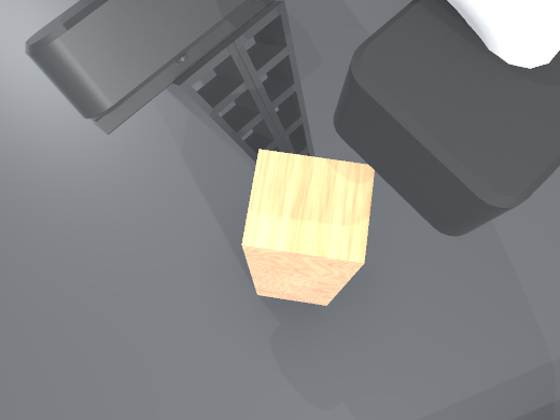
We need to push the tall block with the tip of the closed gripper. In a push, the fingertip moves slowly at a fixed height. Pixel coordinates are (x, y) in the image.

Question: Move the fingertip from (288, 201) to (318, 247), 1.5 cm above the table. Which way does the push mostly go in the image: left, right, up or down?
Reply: down

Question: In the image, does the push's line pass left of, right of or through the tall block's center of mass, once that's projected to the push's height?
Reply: Right of it

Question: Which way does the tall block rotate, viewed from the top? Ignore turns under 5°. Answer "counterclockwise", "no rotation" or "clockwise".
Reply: clockwise
